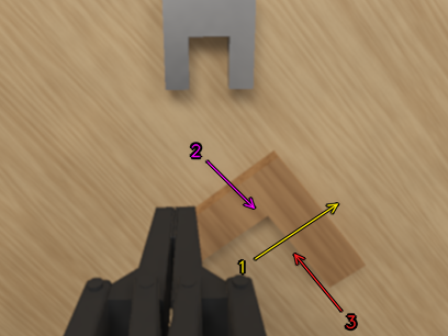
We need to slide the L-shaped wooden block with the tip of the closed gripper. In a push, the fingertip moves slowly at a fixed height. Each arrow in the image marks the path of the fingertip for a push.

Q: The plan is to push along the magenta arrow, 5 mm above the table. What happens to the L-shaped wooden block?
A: It slides along with almost no turn.
